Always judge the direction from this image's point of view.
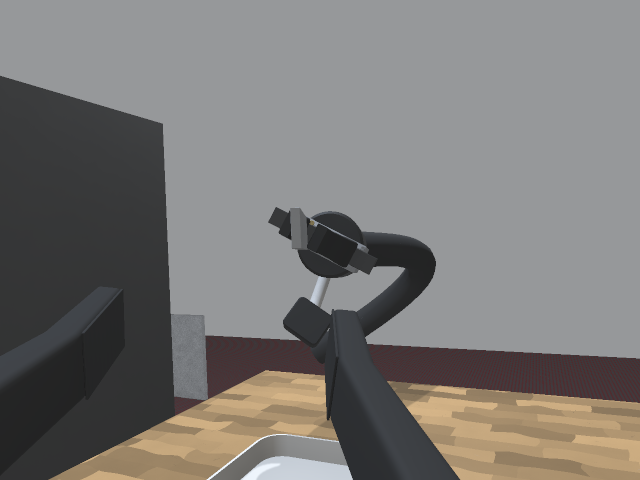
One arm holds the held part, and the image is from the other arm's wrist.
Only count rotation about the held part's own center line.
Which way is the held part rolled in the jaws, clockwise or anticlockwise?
Anticlockwise
